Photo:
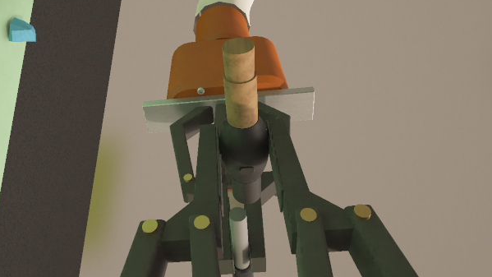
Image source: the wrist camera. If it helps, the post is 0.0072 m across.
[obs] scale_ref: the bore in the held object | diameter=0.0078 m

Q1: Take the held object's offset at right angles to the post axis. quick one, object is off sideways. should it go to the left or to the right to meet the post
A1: to the left

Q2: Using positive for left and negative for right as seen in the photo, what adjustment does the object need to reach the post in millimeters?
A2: +4.5 mm

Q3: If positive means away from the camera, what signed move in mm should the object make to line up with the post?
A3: -8.4 mm
